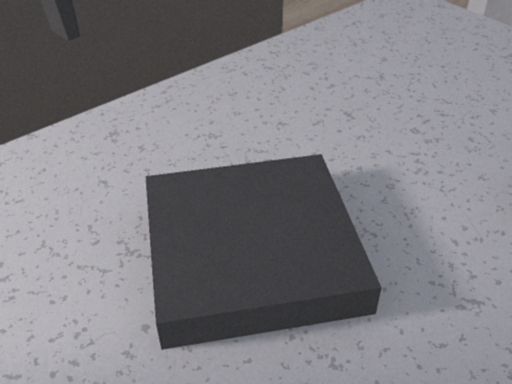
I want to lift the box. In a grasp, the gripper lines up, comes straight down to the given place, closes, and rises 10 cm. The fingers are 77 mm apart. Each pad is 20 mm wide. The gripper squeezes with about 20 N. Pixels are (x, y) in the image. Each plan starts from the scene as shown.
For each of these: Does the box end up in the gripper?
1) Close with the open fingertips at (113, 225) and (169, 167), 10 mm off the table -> No.
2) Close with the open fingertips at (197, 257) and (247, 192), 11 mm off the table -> No.
